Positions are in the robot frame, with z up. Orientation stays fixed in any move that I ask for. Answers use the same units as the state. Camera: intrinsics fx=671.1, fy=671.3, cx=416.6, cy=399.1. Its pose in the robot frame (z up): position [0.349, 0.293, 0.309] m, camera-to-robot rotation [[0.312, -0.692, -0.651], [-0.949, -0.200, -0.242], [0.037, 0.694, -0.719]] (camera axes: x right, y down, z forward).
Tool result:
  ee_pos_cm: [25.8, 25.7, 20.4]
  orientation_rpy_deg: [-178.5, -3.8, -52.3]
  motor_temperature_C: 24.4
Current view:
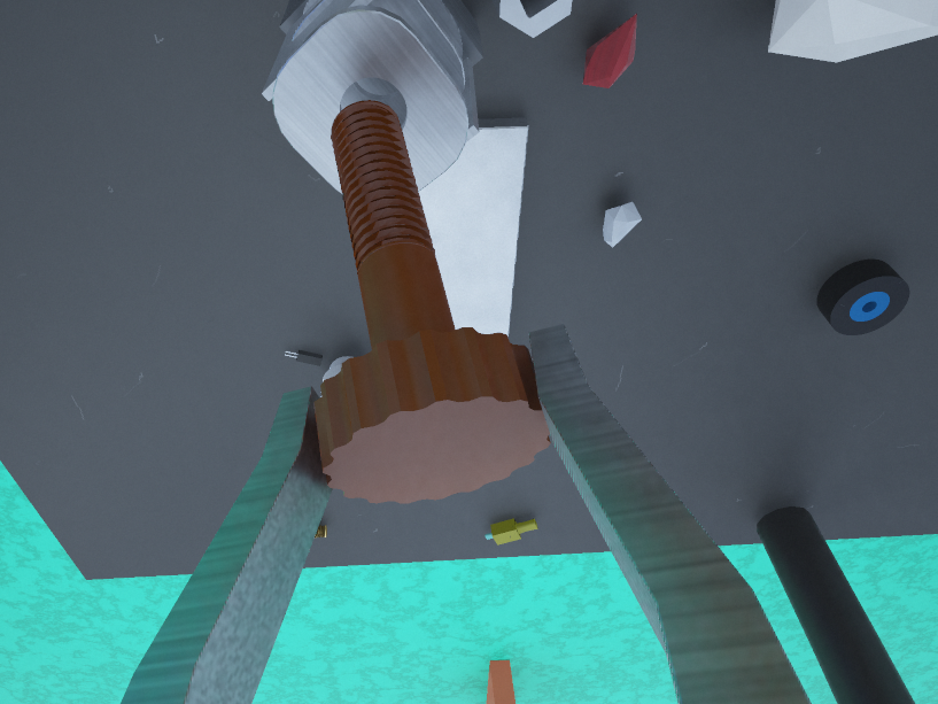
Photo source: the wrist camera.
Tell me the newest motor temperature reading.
24.4 C
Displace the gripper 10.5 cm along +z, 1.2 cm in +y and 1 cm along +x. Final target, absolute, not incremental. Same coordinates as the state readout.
[26.8, 26.9, 30.9]
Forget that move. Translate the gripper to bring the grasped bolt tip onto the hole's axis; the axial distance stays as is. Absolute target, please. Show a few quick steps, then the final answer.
Now at [25.8, 25.7, 20.4]
Move by [-0.3, -0.2, 0.0]
x: 25.8 - 0.3 = 25.5
y: 25.7 - 0.2 = 25.5
z: 20.4 + 0.0 = 20.4
Answer: [25.5, 25.5, 20.4]
